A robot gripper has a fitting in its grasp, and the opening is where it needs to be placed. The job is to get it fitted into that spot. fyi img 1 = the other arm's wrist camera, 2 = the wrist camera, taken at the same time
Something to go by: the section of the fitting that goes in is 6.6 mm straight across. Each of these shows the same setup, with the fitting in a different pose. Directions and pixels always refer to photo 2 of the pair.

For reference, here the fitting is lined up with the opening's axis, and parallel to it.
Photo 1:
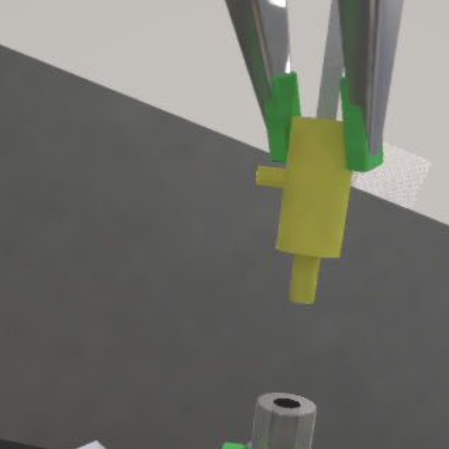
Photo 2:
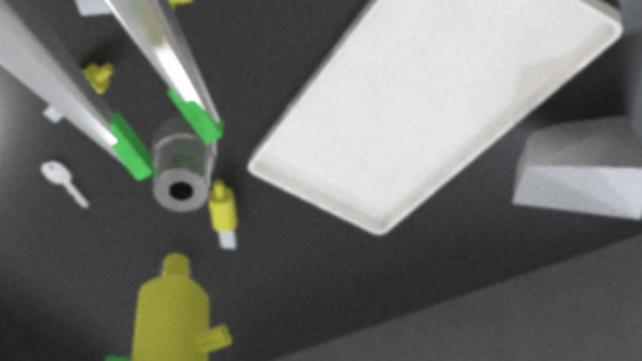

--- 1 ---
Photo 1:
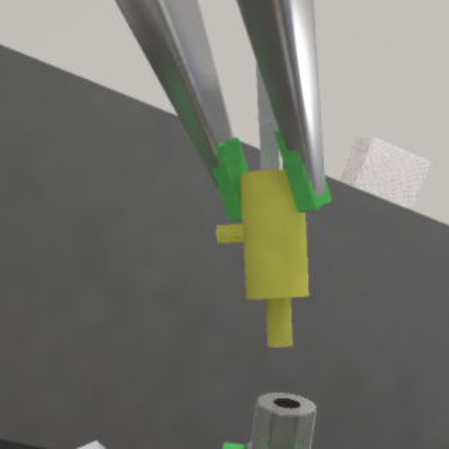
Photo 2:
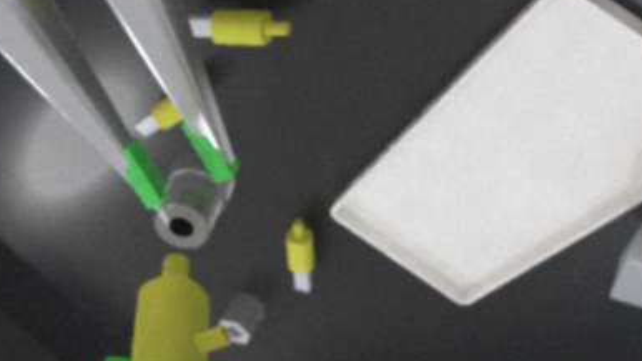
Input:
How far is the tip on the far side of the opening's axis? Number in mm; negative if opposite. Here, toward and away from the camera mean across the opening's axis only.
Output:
-3
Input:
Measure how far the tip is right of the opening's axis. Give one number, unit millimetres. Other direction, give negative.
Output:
+2
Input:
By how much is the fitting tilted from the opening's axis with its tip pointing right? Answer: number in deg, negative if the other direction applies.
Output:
-13
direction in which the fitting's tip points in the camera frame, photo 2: [0.06, -0.71, 0.70]

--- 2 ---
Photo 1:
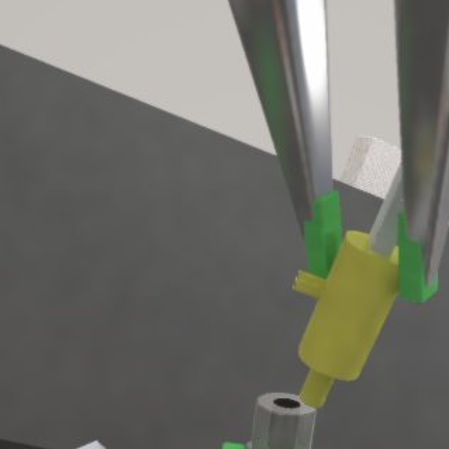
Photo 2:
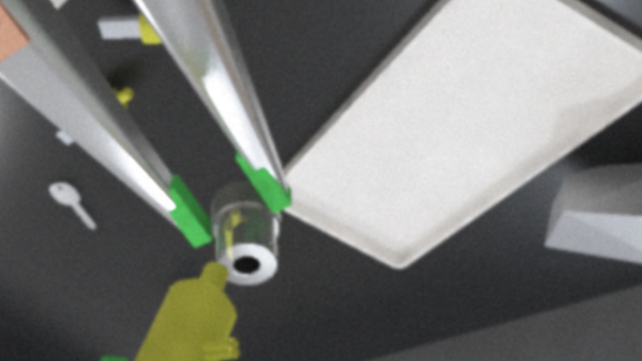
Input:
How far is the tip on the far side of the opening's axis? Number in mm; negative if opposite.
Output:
-2
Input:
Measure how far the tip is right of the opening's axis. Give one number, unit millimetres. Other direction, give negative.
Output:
-8
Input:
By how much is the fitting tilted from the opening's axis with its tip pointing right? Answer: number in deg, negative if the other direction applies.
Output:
+16
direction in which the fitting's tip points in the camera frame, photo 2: [0.35, -0.65, 0.68]

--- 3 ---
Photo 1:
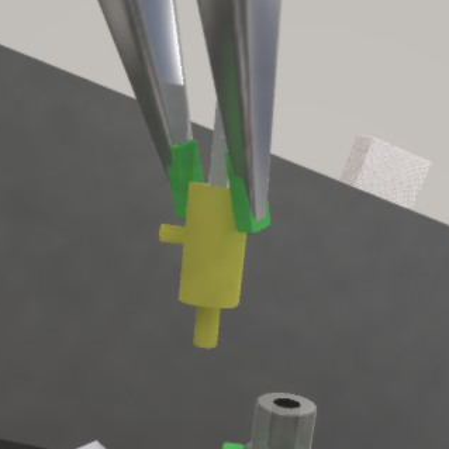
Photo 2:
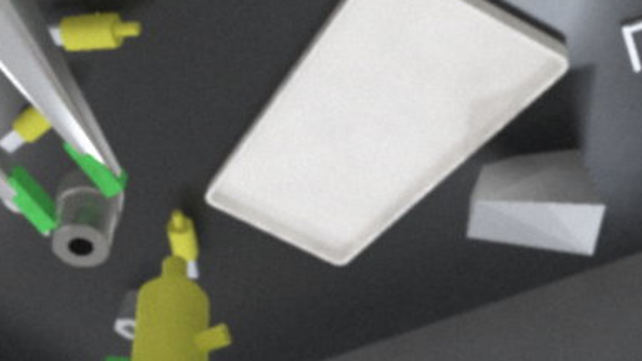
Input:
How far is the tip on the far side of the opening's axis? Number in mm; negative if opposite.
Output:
-8
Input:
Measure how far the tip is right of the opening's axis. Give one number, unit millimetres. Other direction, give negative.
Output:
+26
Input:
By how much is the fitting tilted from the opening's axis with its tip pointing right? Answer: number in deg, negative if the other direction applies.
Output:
0
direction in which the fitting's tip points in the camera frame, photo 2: [0.06, -0.70, 0.71]
